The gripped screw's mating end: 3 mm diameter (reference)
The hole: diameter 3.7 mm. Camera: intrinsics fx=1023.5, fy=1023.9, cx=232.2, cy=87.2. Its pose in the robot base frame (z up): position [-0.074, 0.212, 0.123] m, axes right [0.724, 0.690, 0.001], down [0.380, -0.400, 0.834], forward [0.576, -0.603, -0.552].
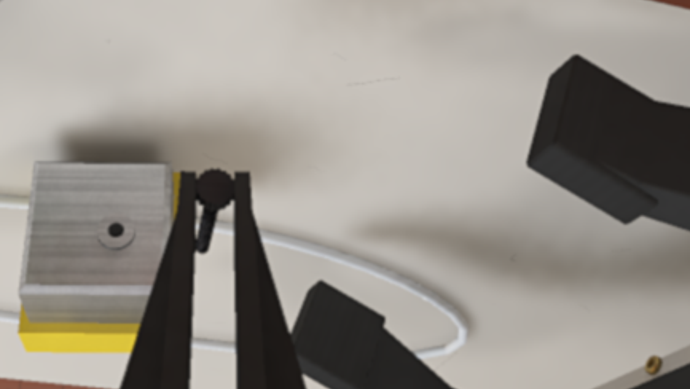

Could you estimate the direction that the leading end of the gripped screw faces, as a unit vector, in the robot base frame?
[0.60, -0.80, 0.00]
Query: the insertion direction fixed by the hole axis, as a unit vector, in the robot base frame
[0.68, -0.74, 0.00]
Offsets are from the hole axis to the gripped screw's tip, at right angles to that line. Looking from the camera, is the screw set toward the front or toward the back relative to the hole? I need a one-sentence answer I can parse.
It is set toward the front.
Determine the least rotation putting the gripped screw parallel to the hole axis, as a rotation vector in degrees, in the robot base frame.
[0, 0, 6]
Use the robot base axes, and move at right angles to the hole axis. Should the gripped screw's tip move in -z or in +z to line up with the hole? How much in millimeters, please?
-z, 12.7 mm
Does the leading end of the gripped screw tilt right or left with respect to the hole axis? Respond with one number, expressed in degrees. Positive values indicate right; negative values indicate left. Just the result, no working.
-5.7
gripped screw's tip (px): [202, 247]
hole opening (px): [115, 230]
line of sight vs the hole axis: 26.1°
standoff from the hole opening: 18.9 mm
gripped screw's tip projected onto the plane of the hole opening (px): [202, 285]
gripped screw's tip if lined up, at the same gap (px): [108, 189]
